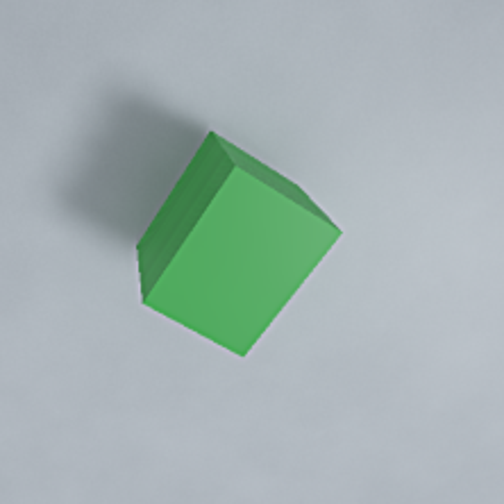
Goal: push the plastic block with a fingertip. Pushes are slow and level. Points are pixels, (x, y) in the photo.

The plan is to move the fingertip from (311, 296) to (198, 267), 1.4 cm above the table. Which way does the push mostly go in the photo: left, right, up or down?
left

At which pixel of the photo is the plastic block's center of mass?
(226, 240)

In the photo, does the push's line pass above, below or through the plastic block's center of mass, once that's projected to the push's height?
Below it

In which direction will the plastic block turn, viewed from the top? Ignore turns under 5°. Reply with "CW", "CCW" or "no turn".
CW
